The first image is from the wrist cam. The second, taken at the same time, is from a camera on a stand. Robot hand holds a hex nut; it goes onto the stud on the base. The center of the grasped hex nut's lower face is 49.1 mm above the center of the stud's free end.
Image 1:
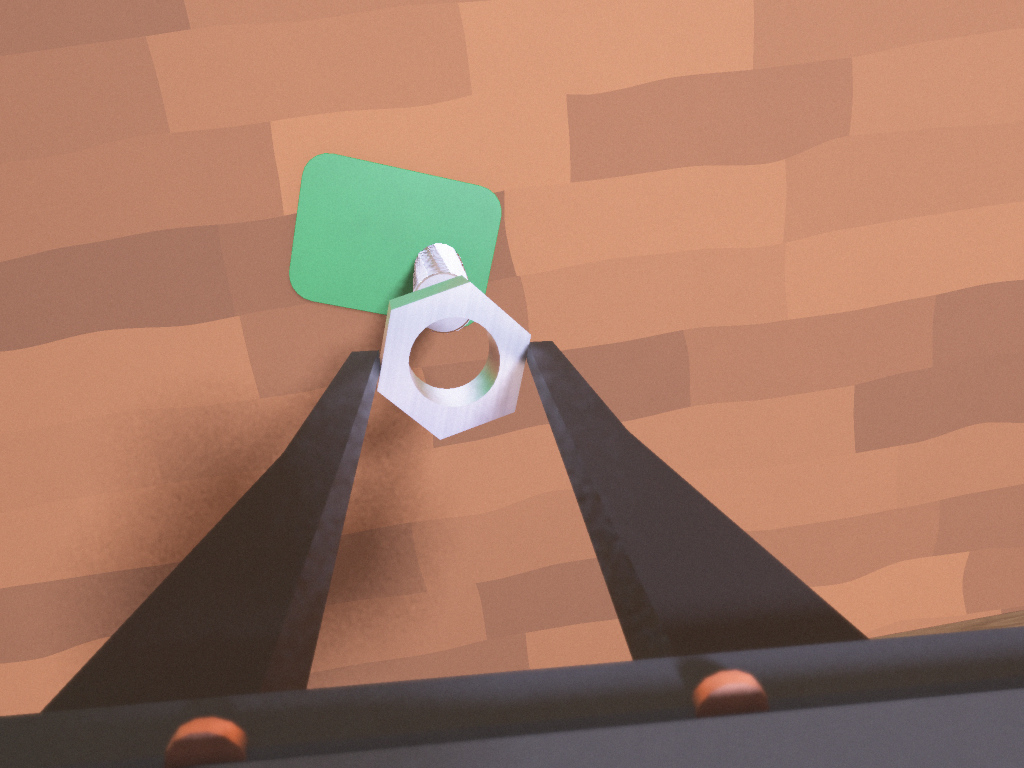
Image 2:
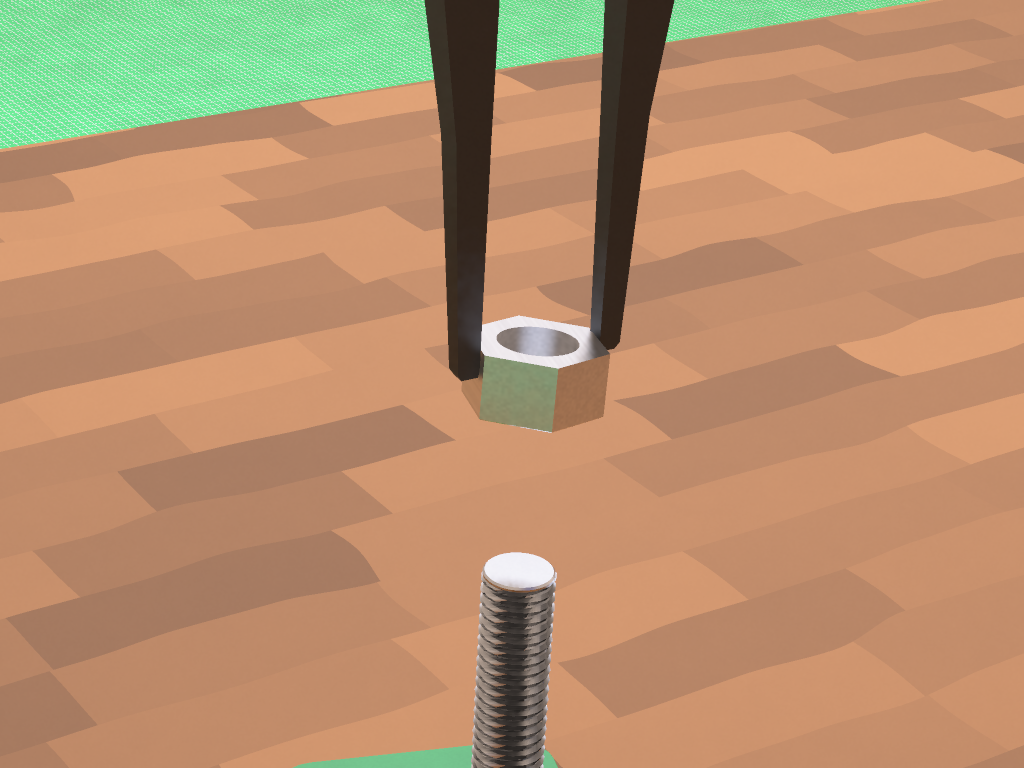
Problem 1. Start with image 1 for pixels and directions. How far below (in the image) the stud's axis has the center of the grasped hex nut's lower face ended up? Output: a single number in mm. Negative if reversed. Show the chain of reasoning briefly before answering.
Leading end at (447, 348), stud at (443, 303)
Gap along the axis ≈ 49.1 mm
Pushed straight on, it lands at (442, 309)
Its miss has a component of 6.1 px toward the bottom of the picture
Scale that way ≈ 3.18 px/mm
Offset = 6.1 / 3.18 = 1.9 mm
So: 1.9
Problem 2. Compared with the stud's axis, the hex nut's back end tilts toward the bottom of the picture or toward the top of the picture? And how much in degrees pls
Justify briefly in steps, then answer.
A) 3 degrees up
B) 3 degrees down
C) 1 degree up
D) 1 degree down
Leading end at (447, 348)
10 mm back along its center line: (451, 356)
If it were straight, that would be at (449, 358)
The difference has a component of 2.2 px toward the top of the picture
At about 4.11 px/mm, that's 2.2 / 4.11 = 0.5 mm
Its back end leans asin(0.5 / 10) = 3° that way, so its leading end points toward the bottom of the picture
So: A
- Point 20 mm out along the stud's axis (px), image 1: (445, 316)
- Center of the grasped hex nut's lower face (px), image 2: (531, 404)
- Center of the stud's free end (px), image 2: (519, 569)
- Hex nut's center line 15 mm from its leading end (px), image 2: (537, 348)
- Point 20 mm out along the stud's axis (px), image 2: (523, 502)
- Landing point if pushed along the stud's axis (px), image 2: (521, 573)
